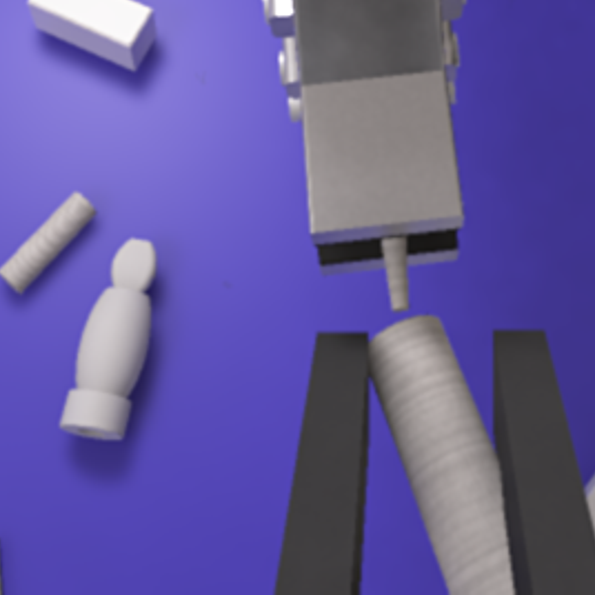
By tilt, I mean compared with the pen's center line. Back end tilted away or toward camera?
toward

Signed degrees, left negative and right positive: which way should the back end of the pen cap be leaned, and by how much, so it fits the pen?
-16°

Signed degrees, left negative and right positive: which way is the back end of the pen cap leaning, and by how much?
+16°

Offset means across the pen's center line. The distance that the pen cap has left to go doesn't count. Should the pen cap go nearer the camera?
Yes

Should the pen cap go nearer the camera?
Yes

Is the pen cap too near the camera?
No
